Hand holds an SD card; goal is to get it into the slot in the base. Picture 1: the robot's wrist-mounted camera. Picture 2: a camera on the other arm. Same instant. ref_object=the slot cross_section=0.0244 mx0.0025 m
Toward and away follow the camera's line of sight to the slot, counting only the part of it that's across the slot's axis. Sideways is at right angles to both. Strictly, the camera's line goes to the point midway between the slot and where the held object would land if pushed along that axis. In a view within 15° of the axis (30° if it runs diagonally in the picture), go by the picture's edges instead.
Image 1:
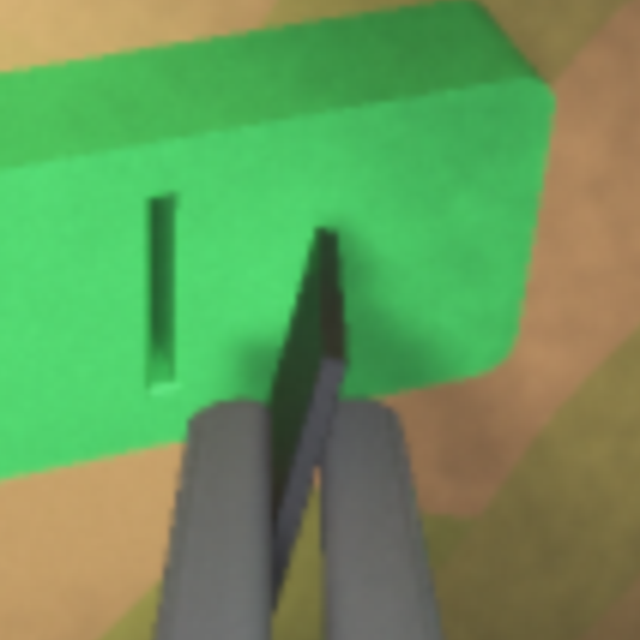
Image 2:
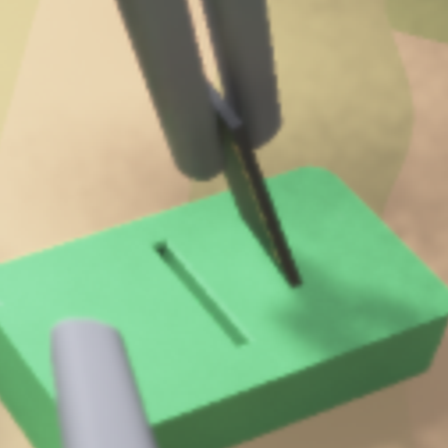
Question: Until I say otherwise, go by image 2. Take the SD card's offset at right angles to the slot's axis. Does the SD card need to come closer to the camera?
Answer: Yes.
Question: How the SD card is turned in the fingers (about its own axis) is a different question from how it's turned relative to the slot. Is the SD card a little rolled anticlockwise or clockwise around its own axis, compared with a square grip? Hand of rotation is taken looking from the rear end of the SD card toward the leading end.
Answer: clockwise
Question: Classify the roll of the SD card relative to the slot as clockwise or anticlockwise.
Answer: clockwise
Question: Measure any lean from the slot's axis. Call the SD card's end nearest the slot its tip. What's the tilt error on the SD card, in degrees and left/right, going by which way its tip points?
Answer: 29° right
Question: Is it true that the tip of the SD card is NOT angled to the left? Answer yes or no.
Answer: yes
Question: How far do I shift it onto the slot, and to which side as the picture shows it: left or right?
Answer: 8.8 mm to the left
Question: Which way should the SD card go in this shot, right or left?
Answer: It should go left.
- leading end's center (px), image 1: [294, 342]
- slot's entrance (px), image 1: [165, 297]
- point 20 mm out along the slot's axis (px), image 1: [232, 439]
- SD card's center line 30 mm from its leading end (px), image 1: [297, 480]
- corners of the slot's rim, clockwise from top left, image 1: [152, 201], [178, 196], [176, 385], [152, 390]
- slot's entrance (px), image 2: [201, 291]
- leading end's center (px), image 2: [270, 249]
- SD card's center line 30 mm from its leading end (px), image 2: [215, 103]
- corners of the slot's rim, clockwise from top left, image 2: [154, 246], [166, 242], [251, 339], [238, 344]
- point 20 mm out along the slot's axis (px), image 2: [225, 203]
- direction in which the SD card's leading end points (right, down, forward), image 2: [0.40, 0.79, 0.47]
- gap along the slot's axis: 7.6 mm
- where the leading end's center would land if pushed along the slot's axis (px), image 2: [260, 282]
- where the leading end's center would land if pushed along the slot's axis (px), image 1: [268, 292]
